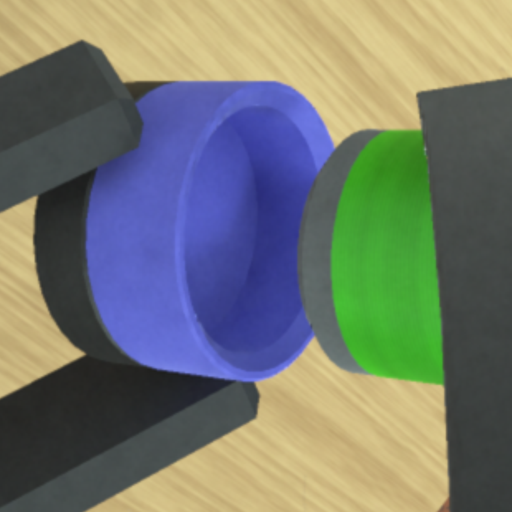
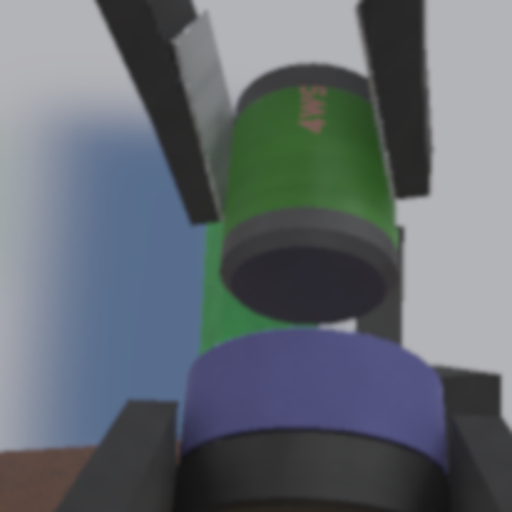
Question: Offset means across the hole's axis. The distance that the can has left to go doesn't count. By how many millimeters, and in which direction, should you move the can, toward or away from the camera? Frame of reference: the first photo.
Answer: 3.8 mm away from the camera
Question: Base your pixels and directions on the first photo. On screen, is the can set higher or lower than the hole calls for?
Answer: lower
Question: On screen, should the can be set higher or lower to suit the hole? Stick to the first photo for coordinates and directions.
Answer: higher
